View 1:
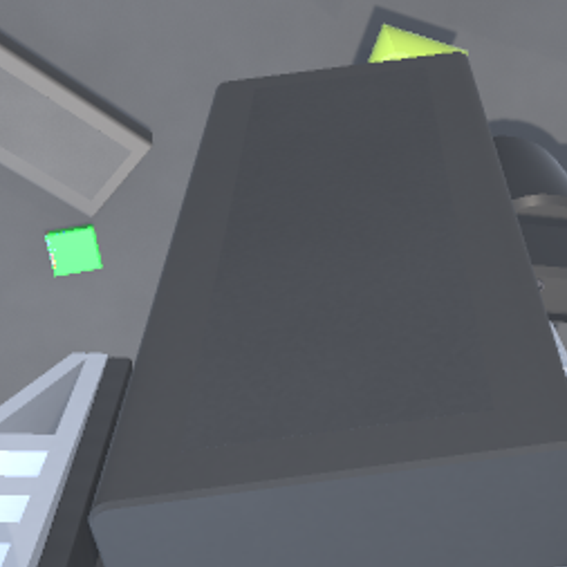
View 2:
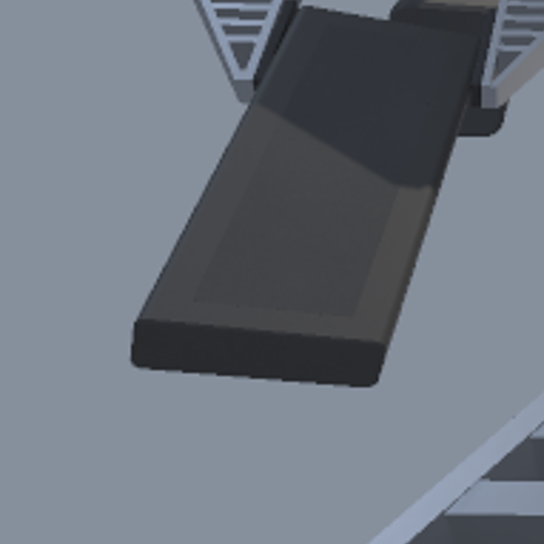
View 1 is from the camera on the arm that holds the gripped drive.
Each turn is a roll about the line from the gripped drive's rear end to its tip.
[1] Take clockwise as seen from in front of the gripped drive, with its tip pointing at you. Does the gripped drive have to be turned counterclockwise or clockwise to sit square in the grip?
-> counterclockwise
